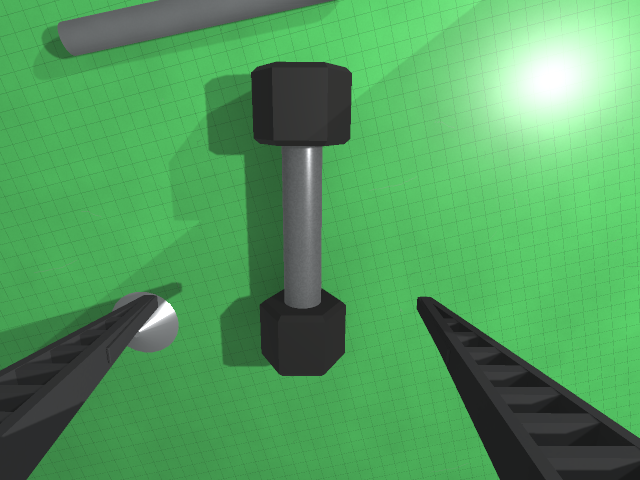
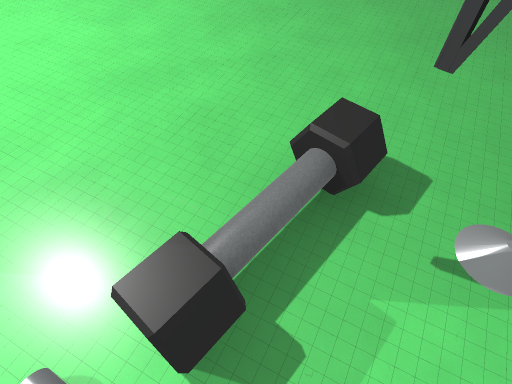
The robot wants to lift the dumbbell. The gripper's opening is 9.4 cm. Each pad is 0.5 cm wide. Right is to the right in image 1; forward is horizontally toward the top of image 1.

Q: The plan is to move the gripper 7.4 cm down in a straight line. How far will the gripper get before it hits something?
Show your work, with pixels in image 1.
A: Path of the gripper's tip: [287, 302] to [297, 243]
Height above the table: 13.6 cm to 6.1 cm
Nothing is in the way.
Answer: All the way
